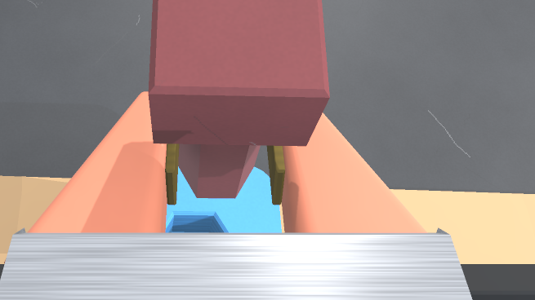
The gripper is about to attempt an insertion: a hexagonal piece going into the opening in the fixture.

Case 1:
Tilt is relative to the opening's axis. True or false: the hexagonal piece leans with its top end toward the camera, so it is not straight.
True

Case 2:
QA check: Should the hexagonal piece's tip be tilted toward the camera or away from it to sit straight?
The tip should be tilted 7° toward the camera.

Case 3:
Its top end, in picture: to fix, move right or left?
right

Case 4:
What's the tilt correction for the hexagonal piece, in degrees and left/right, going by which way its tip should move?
2° left

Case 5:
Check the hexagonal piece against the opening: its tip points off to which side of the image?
Right

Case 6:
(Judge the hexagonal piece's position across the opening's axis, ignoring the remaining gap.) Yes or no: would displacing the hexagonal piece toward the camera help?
Yes

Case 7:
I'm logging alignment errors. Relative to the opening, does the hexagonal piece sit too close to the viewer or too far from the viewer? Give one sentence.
It sits too far from the viewer.

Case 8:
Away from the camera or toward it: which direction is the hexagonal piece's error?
Away from the camera.
